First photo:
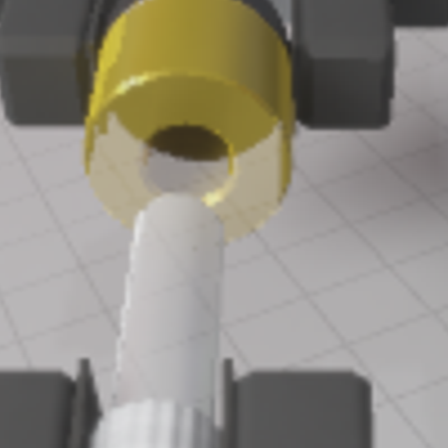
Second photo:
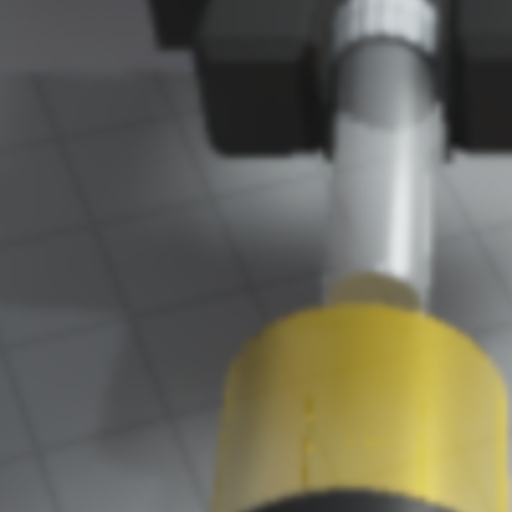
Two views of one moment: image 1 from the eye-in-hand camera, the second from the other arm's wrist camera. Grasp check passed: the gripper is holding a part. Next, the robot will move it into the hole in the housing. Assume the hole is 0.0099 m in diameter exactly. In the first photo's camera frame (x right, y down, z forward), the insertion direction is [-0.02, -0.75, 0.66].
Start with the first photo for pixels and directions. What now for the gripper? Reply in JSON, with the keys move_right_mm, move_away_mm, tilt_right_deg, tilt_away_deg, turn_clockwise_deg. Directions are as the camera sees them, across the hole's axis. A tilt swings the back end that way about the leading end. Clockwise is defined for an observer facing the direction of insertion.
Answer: {"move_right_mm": 0.2, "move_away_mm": 0.0, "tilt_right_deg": 0, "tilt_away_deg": 0, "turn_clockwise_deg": 0}
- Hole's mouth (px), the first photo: [188, 166]
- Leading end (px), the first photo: [180, 226]
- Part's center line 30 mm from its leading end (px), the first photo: [160, 438]
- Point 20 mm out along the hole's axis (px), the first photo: [177, 283]
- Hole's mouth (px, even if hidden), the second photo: [368, 401]
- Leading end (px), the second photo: [375, 306]
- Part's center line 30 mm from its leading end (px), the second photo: [385, 89]
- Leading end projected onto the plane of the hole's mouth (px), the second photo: [370, 401]
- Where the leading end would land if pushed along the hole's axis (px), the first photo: [186, 166]
